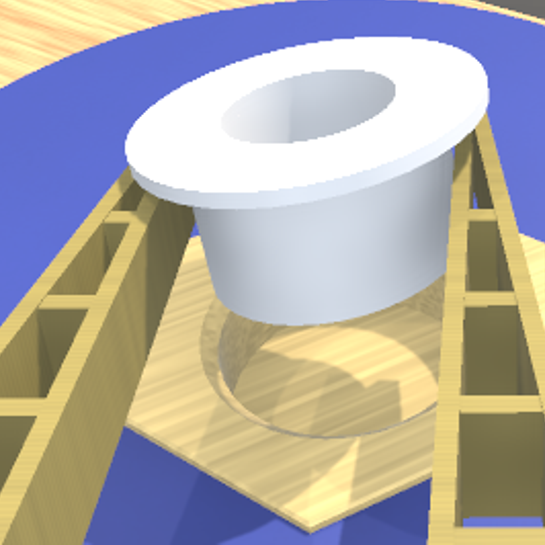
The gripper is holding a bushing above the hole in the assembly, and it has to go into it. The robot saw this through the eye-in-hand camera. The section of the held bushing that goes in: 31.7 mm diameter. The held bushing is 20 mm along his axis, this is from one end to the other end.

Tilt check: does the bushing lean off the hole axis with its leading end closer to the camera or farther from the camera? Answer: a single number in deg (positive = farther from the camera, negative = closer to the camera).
-13

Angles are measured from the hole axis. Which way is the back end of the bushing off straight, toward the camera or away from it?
Away from the camera, by 13°.

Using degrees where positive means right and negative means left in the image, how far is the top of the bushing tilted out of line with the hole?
-4°

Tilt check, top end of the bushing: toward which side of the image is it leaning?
Left
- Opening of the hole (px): [347, 320]
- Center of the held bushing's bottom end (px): [340, 250]
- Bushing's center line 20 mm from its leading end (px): [309, 106]
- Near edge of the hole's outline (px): [359, 422]
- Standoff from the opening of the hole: 12.2 mm
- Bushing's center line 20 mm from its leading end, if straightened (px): [324, 122]
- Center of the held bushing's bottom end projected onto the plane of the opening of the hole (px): [348, 320]
